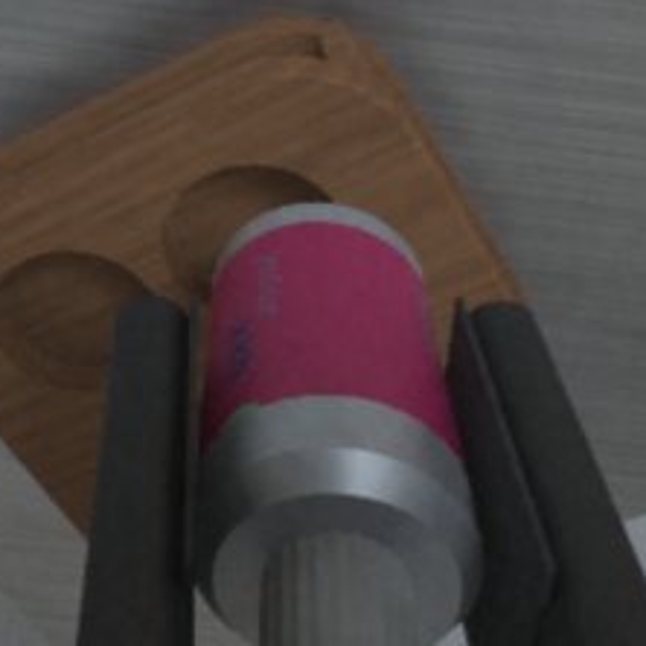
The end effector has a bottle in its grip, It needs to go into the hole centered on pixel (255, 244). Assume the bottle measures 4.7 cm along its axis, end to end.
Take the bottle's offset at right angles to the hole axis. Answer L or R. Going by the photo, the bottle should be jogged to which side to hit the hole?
L
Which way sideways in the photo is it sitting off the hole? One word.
right
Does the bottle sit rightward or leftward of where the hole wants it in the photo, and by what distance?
Rightward, 7 mm
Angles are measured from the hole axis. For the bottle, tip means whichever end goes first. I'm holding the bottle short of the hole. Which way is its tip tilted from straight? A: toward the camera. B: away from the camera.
B
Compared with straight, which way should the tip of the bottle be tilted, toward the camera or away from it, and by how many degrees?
Toward the camera, 2°
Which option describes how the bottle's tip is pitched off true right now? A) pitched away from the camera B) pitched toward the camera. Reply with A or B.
A
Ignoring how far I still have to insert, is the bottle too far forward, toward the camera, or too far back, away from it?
It's too far forward.
